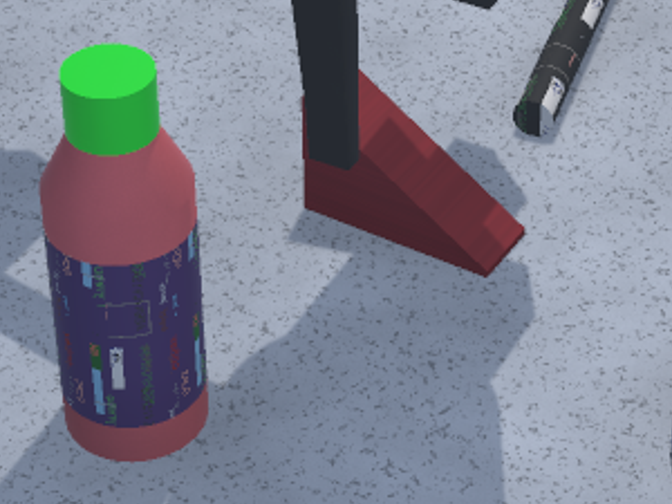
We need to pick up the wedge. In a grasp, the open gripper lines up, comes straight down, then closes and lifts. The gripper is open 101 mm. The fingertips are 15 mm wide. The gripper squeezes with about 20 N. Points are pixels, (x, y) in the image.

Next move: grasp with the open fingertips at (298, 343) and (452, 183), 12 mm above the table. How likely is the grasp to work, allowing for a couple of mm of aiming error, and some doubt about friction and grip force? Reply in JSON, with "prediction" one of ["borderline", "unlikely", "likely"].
{"prediction": "borderline"}
